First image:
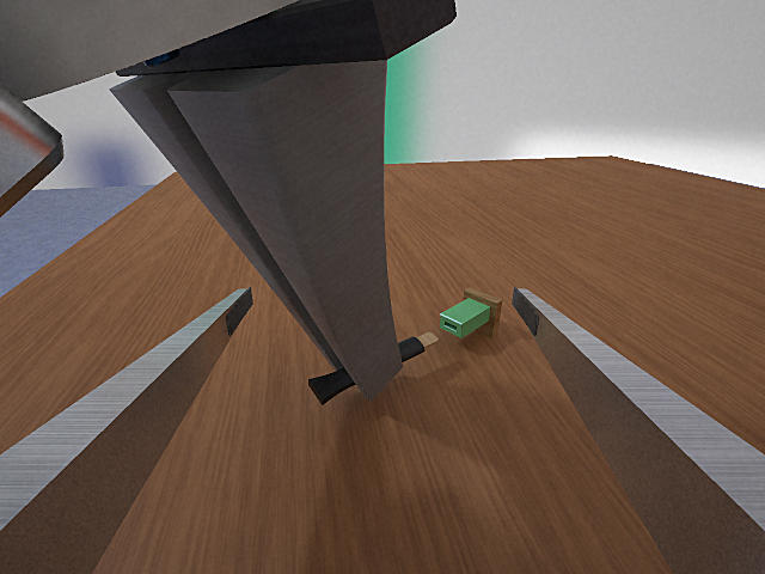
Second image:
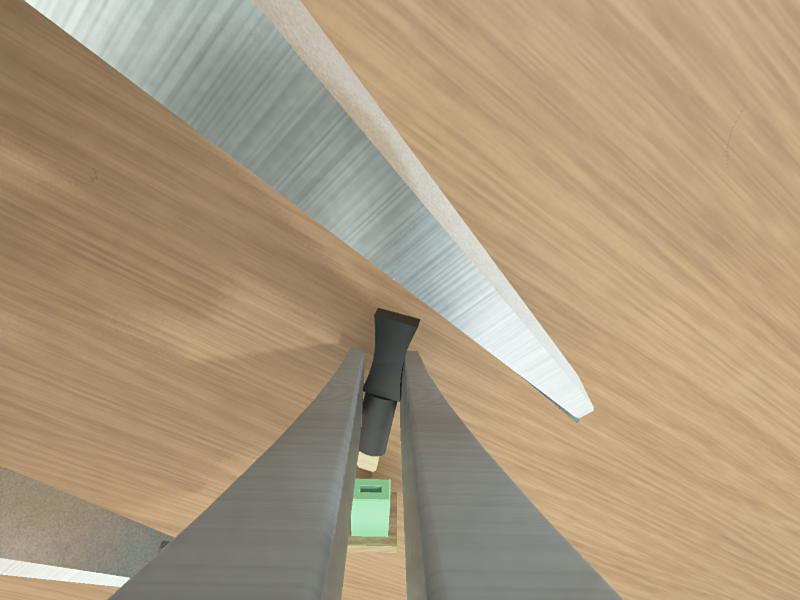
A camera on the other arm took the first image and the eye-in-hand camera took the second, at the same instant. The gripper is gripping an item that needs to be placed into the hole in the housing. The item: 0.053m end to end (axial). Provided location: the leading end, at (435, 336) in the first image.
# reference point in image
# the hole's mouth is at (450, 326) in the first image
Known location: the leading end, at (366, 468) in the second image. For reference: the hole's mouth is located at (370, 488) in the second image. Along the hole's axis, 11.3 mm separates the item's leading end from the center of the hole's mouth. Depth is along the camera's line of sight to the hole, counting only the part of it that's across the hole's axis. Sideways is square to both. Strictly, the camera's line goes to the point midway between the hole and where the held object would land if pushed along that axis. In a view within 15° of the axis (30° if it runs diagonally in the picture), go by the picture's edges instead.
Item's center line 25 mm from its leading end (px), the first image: (384, 360)
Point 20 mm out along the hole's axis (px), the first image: (417, 345)
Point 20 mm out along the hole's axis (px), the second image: (371, 445)
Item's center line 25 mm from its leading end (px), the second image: (379, 407)
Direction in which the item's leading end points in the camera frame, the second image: [-0.16, 0.81, 0.57]
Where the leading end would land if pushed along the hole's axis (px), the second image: (366, 491)
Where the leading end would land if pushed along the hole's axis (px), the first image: (452, 325)

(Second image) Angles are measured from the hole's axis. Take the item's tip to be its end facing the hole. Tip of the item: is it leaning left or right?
Left.

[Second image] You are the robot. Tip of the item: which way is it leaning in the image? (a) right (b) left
b

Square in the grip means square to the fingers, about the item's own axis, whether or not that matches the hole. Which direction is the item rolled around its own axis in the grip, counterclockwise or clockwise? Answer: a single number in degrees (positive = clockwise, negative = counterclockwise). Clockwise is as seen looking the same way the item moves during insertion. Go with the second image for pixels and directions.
+13

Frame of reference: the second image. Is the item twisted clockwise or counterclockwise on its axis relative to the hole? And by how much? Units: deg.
Clockwise, 13°

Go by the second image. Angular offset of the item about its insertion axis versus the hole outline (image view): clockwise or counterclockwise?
clockwise

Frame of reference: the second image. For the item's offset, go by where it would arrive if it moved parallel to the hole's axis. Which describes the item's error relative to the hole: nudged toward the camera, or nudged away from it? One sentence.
It's nudged toward the camera.

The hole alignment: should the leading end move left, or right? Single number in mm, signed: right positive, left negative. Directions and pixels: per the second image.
+1.4

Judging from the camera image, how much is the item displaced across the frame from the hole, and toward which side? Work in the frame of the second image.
1.4 mm toward the left

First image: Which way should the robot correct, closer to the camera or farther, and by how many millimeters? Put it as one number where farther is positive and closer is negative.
+1.6 mm

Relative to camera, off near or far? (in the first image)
Near
